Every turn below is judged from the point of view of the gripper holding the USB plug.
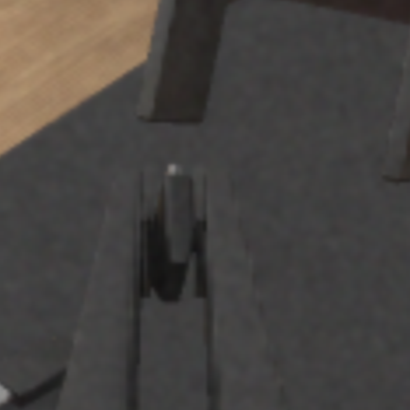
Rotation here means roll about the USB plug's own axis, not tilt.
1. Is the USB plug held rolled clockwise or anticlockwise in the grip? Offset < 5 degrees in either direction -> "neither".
clockwise

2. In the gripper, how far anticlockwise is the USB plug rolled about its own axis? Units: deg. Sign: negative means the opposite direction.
-12
